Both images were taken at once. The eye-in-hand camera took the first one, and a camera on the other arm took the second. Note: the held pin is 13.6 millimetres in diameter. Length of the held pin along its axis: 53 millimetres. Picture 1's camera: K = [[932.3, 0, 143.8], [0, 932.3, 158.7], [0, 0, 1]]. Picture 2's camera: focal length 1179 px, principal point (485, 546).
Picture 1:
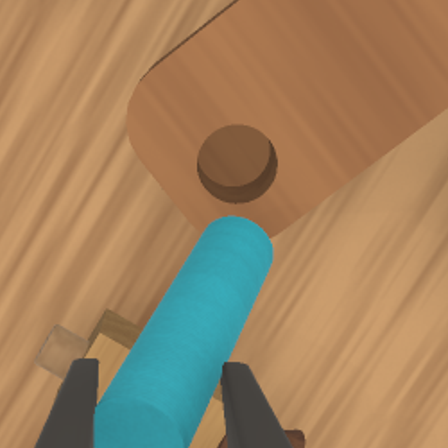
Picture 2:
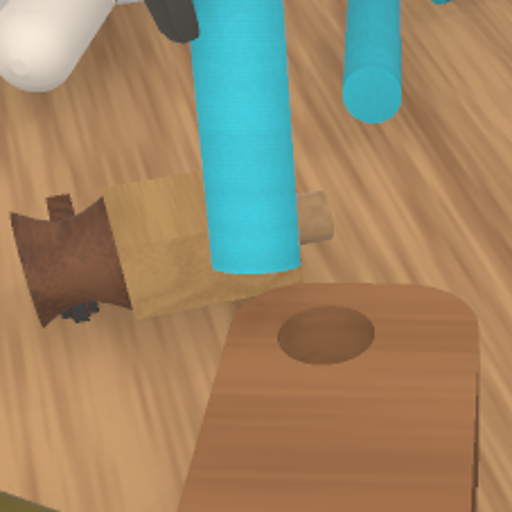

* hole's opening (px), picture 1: (237, 164)
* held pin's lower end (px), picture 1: (236, 249)
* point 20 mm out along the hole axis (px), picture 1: (243, 184)
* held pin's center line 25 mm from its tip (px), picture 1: (196, 325)
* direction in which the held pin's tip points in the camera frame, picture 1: [0.34, -0.40, 0.85]
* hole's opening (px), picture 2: (326, 334)
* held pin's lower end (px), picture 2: (256, 265)
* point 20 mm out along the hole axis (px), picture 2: (312, 220)
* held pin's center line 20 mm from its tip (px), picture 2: (245, 129)
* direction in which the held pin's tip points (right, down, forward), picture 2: [0.00, 0.91, 0.41]
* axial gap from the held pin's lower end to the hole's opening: 6.1 mm
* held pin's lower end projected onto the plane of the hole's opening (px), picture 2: (261, 297)
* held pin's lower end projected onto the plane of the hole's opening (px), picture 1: (235, 241)

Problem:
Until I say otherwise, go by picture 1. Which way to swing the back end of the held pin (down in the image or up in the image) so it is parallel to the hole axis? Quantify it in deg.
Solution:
14.8° up

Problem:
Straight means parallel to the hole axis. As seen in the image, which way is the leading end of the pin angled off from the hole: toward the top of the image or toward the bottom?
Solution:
top

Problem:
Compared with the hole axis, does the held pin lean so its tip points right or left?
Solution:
right

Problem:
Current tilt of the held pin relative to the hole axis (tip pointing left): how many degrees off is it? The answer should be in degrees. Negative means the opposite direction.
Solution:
-17.1

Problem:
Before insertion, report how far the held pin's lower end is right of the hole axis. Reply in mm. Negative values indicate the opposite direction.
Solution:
-0.1

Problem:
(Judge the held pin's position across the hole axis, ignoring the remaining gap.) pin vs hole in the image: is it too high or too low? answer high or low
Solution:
low

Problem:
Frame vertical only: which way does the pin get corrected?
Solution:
Toward the top

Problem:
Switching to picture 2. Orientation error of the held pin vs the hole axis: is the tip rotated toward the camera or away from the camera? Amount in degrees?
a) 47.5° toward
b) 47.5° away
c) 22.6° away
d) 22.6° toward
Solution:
d

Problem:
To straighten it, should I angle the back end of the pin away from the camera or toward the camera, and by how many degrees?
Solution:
Toward the camera, 22.6 degrees
